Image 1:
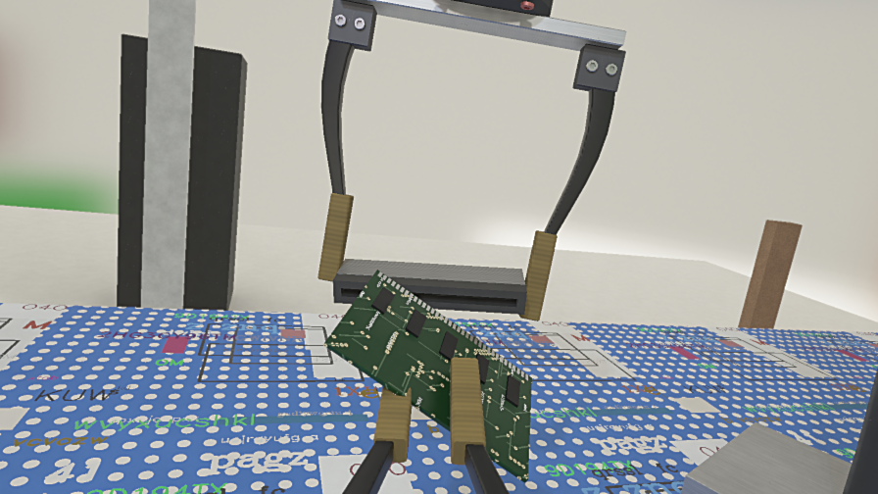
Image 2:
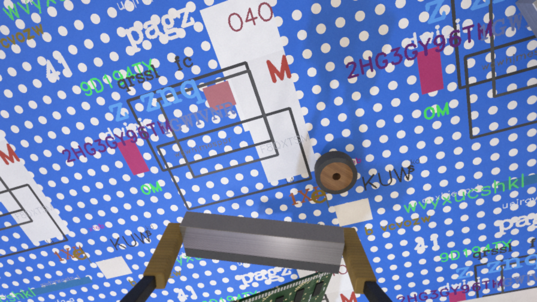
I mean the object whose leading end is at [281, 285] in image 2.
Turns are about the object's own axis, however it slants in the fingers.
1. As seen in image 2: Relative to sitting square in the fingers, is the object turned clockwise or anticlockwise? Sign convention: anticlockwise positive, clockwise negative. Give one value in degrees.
32
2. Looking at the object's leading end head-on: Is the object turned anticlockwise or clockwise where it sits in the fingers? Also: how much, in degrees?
32 degrees anticlockwise
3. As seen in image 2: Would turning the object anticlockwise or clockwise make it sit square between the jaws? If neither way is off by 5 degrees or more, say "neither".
clockwise
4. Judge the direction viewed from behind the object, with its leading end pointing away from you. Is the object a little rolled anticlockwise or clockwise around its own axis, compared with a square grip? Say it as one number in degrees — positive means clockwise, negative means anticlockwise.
32
